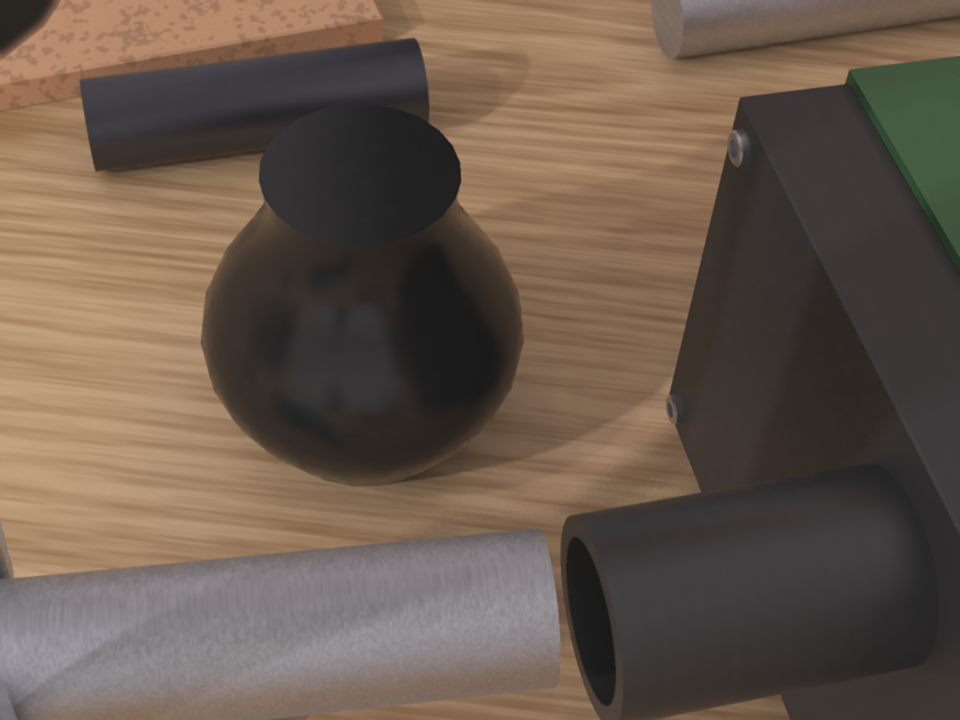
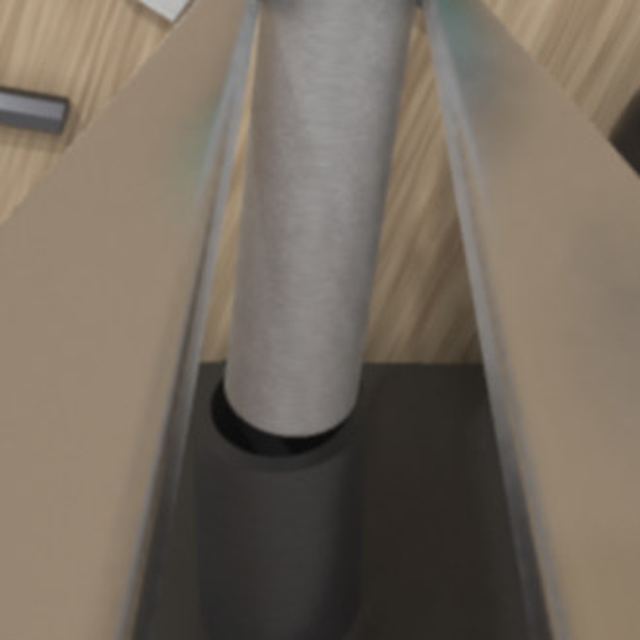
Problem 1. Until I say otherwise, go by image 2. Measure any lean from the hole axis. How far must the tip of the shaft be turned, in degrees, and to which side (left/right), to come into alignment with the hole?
5 degrees, right
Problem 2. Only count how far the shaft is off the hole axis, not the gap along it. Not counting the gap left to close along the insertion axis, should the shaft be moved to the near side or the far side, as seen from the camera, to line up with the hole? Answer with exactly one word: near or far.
far
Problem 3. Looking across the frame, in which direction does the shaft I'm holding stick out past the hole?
To the right.
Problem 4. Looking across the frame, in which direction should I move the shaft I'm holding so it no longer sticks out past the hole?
To the left.
